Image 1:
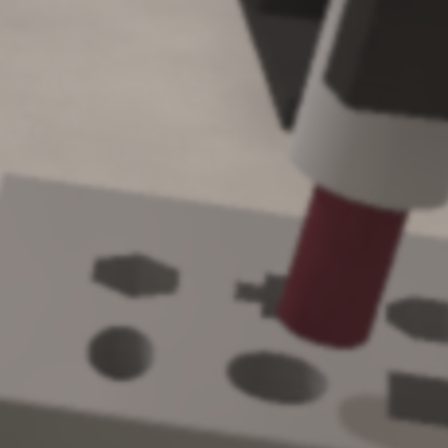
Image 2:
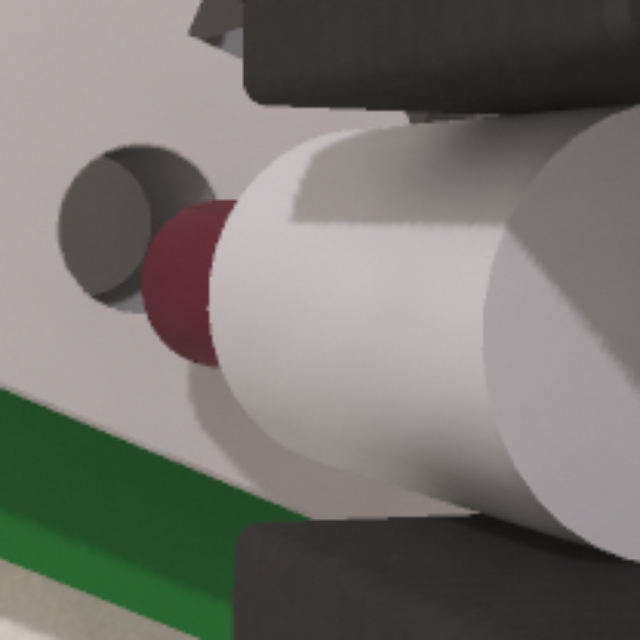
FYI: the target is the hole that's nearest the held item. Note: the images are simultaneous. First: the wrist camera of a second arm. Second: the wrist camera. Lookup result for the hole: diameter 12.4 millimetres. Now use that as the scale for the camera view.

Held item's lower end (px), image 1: (322, 327)
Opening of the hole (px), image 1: (277, 376)
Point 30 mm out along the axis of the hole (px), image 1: (318, 147)
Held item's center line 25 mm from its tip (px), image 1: (382, 130)
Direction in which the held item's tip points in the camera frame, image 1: [-0.22, 0.87, 0.45]
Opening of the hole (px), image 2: (142, 229)
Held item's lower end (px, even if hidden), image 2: (214, 283)
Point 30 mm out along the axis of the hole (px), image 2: (286, 242)
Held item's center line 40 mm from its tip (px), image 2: (600, 323)
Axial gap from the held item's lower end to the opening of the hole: 8.6 mm
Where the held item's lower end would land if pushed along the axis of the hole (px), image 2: (179, 276)
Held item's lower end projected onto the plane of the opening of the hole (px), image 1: (310, 390)

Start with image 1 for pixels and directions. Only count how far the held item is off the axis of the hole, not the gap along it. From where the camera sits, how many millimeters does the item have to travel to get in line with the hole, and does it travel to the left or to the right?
4.1 mm, to the left

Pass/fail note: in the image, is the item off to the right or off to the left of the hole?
Off to the right

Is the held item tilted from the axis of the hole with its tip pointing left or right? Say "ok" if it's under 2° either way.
Left

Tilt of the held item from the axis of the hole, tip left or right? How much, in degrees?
Left, 6°

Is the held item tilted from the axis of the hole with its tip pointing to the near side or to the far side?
Near side

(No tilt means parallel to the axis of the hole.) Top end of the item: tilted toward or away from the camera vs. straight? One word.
away

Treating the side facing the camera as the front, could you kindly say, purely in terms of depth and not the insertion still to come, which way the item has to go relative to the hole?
Toward the back

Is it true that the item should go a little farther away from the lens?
Yes
